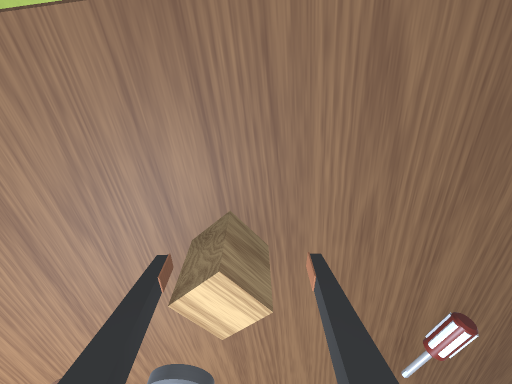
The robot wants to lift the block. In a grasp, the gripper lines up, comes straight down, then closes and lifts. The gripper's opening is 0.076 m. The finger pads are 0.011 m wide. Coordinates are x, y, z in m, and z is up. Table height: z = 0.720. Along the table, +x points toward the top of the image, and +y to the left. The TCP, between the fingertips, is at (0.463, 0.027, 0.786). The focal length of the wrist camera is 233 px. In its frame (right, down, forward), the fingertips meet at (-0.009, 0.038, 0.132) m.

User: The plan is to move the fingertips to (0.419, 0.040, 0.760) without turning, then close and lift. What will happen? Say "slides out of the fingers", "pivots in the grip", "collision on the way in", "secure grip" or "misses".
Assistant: secure grip

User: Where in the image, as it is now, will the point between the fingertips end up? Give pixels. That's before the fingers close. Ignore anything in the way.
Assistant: (226, 277)
